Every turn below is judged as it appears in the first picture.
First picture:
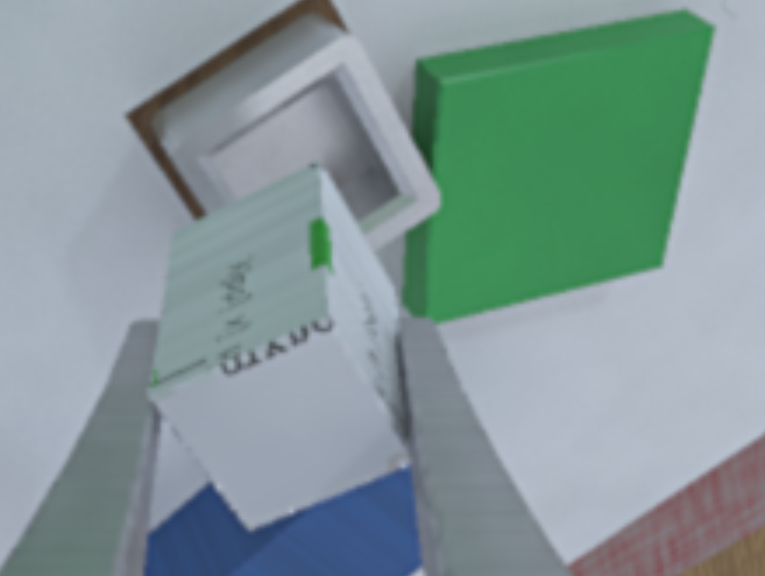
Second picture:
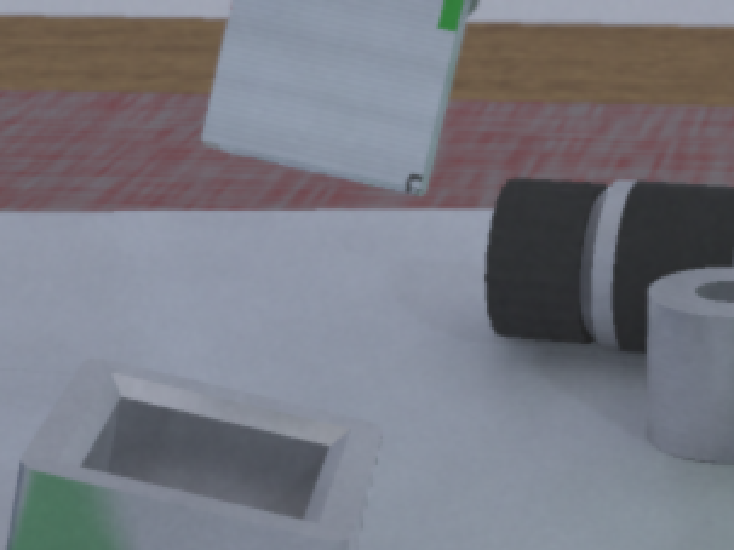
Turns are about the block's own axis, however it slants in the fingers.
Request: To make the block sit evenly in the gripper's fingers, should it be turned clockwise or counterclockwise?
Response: clockwise
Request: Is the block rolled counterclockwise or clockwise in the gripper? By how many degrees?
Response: 29 deg counterclockwise
